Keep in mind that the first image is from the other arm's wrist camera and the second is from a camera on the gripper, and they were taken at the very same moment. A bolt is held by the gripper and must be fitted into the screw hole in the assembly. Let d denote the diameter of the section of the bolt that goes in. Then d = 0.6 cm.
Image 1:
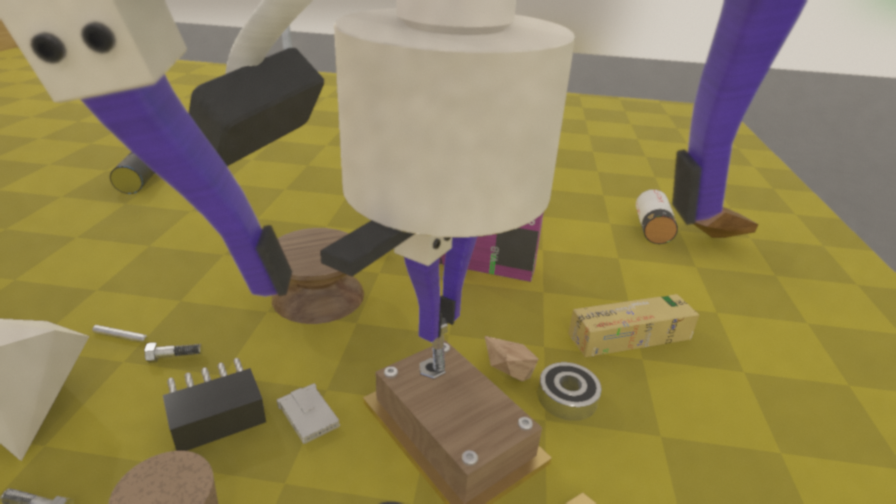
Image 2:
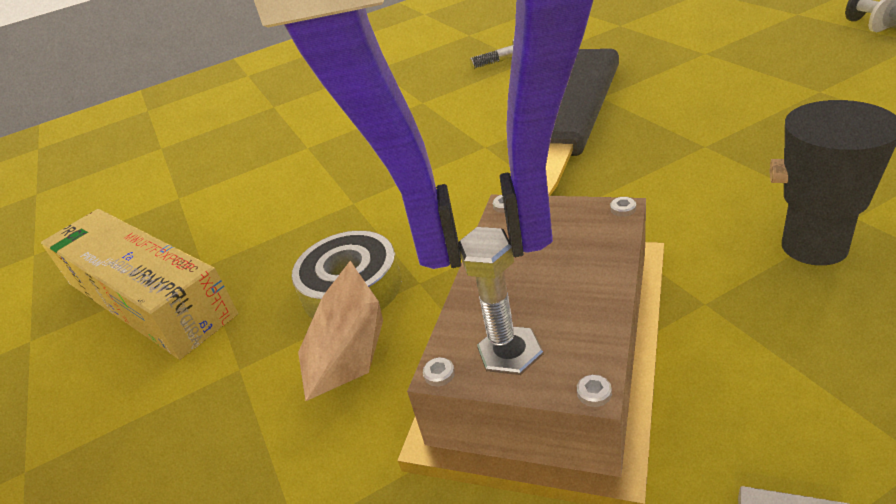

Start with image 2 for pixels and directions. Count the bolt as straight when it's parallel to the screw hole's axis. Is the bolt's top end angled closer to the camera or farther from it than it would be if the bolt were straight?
It's angled closer to the camera.

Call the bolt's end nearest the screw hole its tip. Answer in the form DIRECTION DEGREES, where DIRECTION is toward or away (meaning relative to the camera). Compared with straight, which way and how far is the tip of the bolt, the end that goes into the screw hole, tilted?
away 5

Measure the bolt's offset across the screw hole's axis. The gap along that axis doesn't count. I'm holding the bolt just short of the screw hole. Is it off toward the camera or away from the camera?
It's off away from the camera.

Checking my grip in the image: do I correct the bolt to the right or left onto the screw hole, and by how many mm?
Right, 1.4 mm
